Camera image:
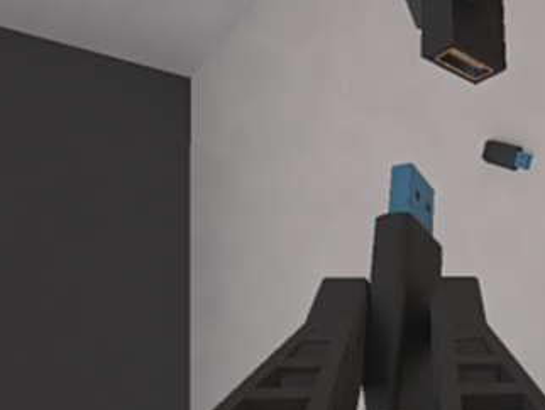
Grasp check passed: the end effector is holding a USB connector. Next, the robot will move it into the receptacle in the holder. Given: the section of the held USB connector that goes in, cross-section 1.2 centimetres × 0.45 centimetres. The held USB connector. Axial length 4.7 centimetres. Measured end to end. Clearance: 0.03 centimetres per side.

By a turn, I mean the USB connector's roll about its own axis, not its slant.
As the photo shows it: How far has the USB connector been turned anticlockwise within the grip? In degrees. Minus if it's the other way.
22

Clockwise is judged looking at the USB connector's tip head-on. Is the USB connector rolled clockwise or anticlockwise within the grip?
clockwise

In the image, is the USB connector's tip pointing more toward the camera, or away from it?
away
